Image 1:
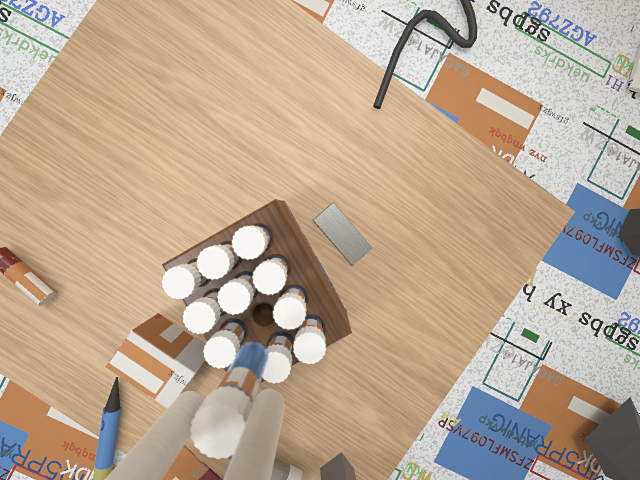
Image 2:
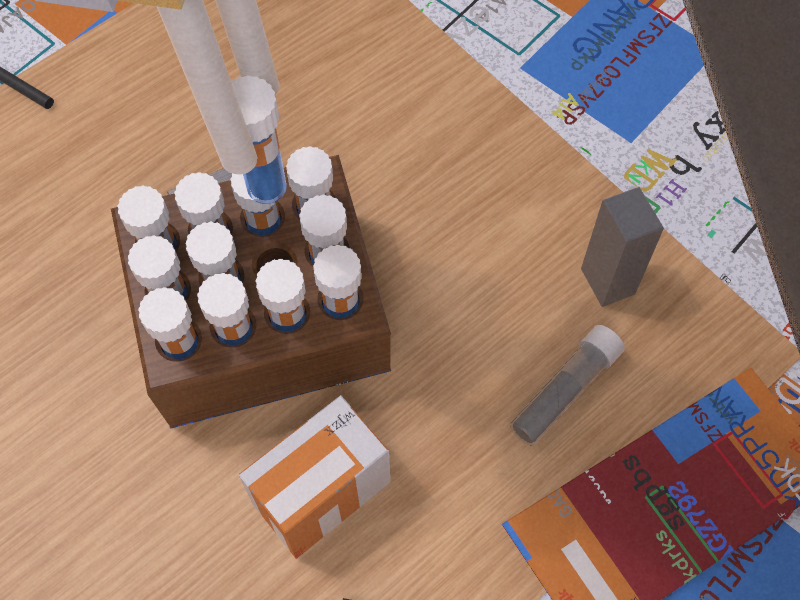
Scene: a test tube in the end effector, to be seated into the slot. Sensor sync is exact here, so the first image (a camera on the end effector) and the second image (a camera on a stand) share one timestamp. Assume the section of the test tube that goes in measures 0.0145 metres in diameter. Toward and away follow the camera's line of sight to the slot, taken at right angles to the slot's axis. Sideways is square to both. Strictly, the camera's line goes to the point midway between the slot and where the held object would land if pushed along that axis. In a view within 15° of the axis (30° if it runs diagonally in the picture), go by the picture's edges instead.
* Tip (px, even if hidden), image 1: (253, 355)
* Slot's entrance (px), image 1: (263, 315)
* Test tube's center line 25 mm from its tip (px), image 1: (242, 380)
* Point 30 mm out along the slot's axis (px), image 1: (255, 331)
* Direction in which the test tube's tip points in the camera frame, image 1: [0.02, -0.06, 1.00]
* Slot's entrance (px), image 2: (274, 263)
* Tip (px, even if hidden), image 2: (266, 187)
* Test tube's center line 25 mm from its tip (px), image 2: (259, 153)
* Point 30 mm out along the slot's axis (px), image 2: (267, 231)
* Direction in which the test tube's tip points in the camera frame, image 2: [-0.01, 0.37, 0.93]
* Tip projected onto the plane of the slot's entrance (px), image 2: (281, 254)
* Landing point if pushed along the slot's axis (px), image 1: (270, 318)

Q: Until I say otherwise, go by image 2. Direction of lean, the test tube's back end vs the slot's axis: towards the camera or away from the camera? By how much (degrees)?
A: 0 deg
